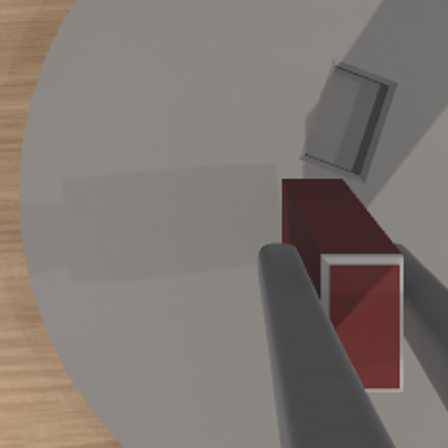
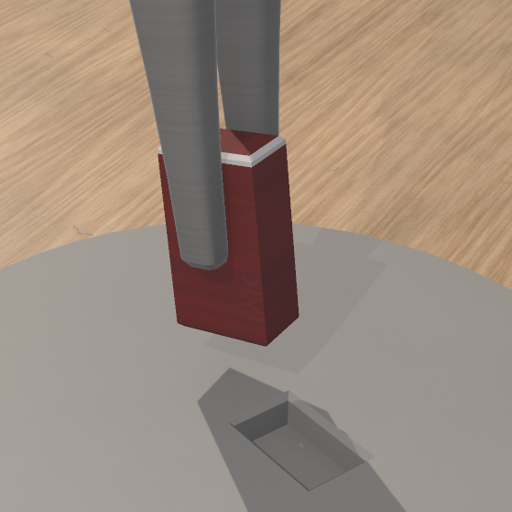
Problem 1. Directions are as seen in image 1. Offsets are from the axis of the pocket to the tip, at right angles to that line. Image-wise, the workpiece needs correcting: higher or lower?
Higher
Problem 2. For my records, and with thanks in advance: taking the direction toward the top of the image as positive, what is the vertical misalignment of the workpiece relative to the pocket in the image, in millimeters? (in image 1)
-17.5 mm
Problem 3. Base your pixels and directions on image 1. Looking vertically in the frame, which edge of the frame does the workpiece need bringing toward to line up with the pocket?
The top edge
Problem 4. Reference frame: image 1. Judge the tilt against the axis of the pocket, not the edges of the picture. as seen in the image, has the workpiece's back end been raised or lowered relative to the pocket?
it's been lowered.
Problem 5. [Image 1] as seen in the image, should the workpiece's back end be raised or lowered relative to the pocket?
it should be raised.
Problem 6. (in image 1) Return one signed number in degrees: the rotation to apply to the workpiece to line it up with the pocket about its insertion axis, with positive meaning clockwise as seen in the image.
21
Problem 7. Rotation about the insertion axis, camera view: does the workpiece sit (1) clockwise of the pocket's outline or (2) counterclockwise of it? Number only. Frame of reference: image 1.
2
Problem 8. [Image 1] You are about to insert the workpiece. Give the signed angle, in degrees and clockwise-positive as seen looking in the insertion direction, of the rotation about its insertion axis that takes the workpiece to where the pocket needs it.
+21°
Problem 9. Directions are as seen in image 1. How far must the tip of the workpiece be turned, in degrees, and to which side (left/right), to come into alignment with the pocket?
3 degrees, left
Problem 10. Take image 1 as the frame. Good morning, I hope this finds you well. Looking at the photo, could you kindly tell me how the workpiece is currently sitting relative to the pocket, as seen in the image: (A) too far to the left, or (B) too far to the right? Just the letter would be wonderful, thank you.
A
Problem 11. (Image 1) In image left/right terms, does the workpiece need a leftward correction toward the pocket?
No
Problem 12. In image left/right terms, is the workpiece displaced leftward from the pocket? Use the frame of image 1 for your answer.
Yes
